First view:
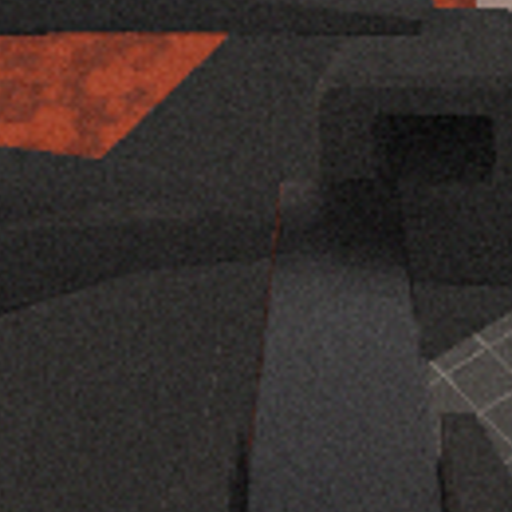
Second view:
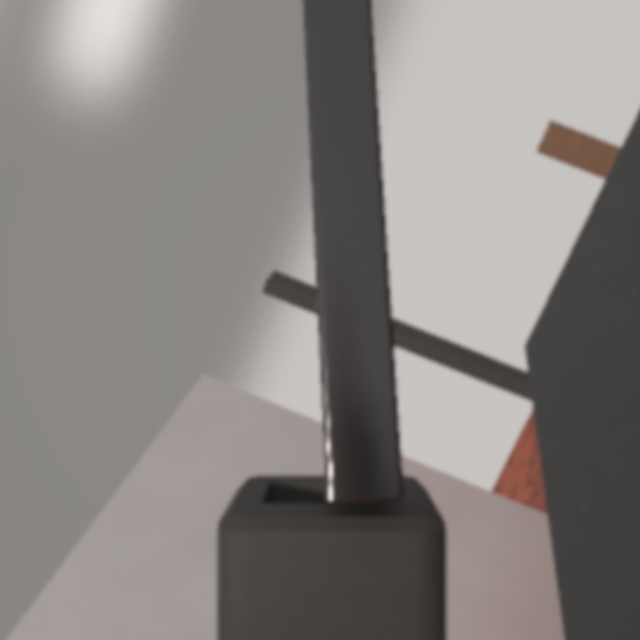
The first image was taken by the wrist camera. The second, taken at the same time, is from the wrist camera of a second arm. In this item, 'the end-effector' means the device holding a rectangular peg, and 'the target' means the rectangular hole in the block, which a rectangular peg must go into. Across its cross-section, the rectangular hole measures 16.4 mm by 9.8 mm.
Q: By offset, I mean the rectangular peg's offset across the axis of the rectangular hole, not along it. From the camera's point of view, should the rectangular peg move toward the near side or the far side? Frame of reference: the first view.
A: Toward the near side.

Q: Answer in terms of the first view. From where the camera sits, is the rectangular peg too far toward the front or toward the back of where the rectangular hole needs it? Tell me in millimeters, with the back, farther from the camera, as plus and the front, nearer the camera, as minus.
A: +12.4 mm

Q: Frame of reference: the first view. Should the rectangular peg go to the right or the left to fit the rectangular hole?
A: It should go to the right.

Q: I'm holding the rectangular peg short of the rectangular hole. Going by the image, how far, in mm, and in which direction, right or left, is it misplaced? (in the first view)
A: 9.0 mm, left

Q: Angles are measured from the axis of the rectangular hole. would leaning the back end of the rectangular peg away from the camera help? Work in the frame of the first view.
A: yes

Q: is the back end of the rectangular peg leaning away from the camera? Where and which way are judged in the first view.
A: no

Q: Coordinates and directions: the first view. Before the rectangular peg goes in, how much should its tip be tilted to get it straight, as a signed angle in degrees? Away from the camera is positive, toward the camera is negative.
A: -6°

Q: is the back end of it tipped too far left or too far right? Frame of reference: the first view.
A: right

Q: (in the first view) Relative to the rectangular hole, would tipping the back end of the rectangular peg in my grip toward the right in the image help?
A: No

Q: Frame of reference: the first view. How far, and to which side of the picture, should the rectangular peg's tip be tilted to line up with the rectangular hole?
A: 8° to the right
